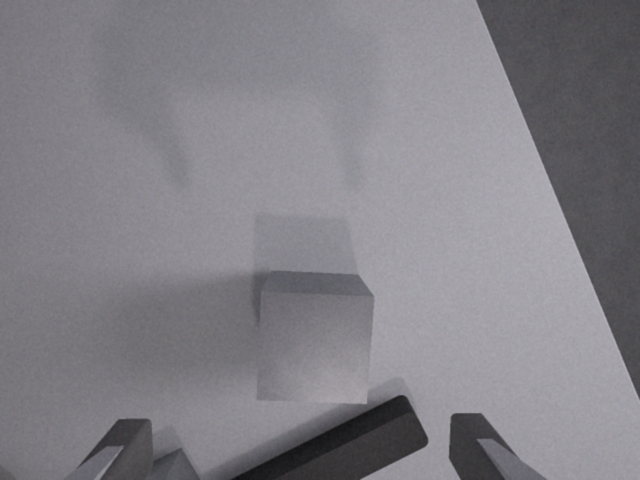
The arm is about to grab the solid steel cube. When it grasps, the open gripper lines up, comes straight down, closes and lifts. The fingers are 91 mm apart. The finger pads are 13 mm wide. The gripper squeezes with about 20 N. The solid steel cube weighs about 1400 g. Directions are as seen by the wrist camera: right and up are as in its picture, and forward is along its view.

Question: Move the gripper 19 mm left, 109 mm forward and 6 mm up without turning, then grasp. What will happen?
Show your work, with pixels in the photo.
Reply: Open fingertips: (202, 333) and (355, 332)
Their height above the table: 23 mm
Way in: a finger hits the solid steel cube at (367, 340).
Answer: A finger hits the solid steel cube on the way in.

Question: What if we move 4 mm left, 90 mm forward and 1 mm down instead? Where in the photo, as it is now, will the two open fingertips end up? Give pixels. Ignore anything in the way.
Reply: (219, 355) and (385, 353)

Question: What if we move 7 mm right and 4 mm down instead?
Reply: (174, 454) and (469, 448)

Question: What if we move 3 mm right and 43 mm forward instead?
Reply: (204, 387) and (420, 384)

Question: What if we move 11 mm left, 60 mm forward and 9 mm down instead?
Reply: (186, 393) and (382, 390)

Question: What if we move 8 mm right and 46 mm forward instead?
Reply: (220, 384) and (432, 382)

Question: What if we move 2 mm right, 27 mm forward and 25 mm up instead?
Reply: (188, 337) and (429, 335)

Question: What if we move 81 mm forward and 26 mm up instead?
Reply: (222, 308) and (396, 307)
